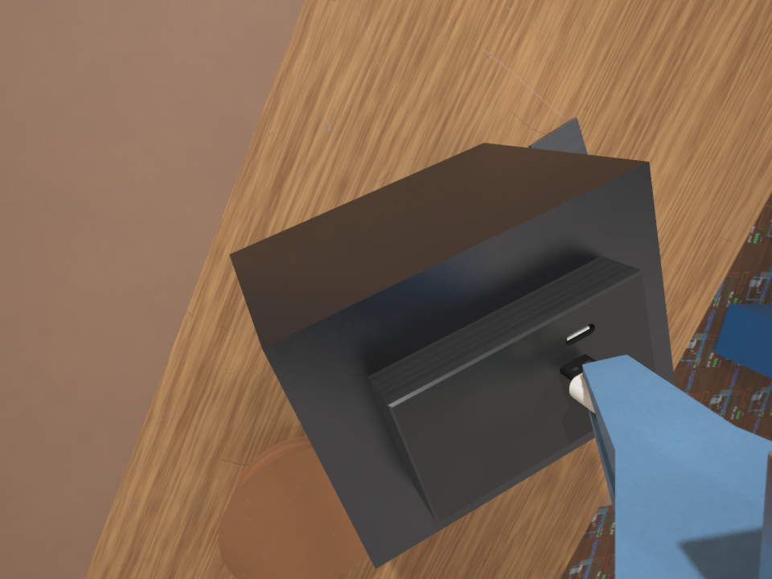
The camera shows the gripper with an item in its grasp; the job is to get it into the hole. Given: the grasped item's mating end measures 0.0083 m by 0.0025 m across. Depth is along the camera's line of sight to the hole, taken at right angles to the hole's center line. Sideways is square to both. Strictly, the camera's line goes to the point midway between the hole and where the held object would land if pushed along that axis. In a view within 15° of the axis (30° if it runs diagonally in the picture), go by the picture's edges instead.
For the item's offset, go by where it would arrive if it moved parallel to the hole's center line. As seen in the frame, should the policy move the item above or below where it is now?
Above
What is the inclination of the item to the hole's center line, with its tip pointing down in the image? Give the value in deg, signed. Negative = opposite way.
0
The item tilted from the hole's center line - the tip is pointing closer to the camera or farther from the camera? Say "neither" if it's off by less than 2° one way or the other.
neither
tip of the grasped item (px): (573, 363)
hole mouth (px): (580, 334)
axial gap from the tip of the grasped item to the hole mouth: 1.2 mm
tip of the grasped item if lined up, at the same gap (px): (583, 336)
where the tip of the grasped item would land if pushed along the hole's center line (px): (569, 361)
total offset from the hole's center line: 7.2 mm
